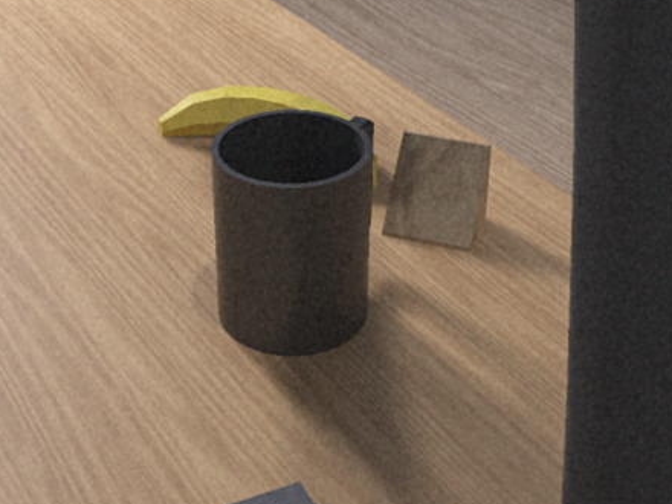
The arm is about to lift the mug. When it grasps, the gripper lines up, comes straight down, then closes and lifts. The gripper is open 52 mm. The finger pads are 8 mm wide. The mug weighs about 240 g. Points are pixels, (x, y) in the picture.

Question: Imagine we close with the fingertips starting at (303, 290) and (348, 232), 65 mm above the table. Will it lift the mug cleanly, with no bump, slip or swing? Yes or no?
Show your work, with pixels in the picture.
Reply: Way in: a finger hits the mug at (345, 172).
Answer: No
